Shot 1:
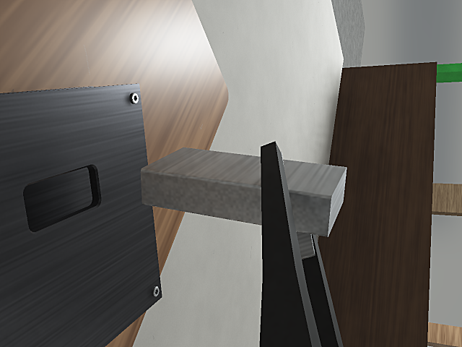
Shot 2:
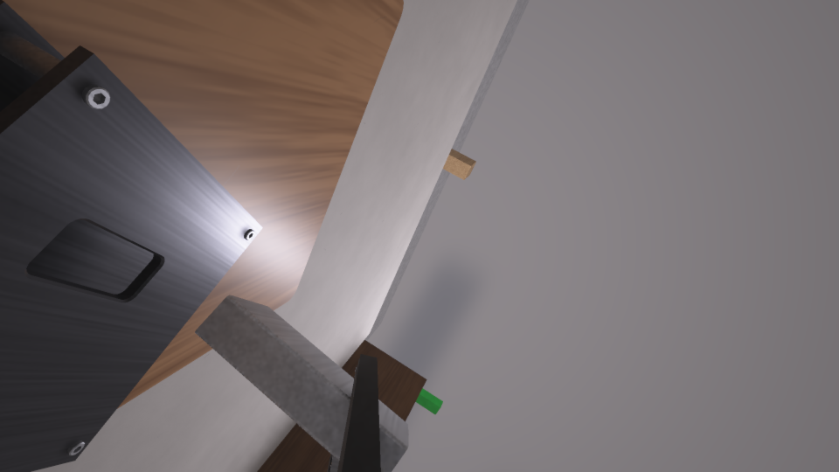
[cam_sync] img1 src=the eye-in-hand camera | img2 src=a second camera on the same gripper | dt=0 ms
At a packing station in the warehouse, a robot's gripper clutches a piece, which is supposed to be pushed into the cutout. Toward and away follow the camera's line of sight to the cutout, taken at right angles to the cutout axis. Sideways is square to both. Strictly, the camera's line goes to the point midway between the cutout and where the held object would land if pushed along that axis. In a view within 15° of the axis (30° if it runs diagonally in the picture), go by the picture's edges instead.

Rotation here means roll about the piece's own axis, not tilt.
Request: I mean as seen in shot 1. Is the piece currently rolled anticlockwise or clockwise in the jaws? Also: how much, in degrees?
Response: 28° clockwise
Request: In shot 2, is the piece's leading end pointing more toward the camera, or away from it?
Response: Away
